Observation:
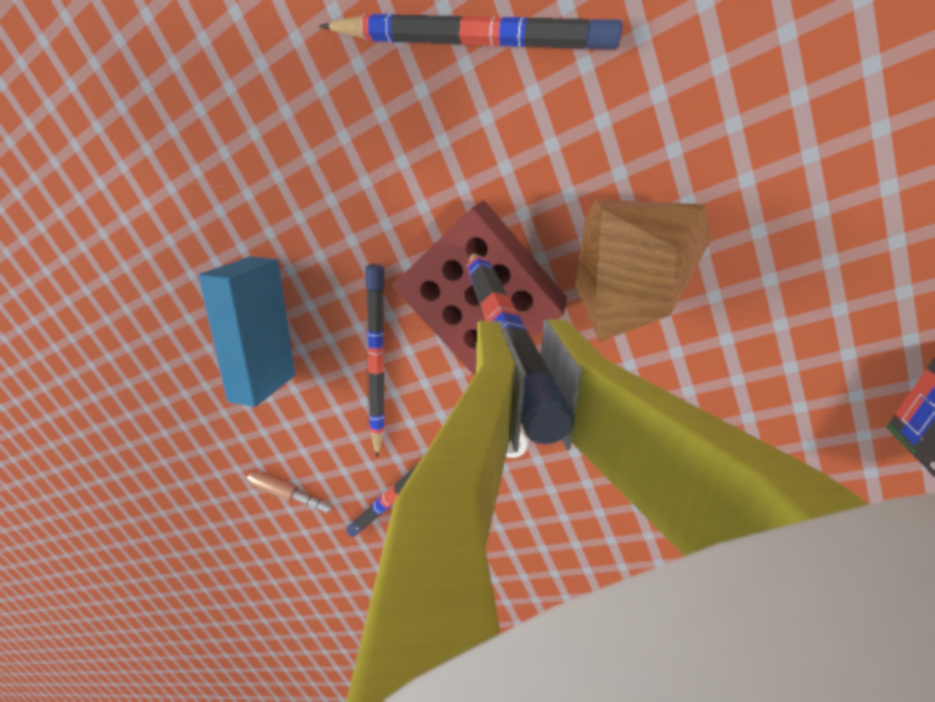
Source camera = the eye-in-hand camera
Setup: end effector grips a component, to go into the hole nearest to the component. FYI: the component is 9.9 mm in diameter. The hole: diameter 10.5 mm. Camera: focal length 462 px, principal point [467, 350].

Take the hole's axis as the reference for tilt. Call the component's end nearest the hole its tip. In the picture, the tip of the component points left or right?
left
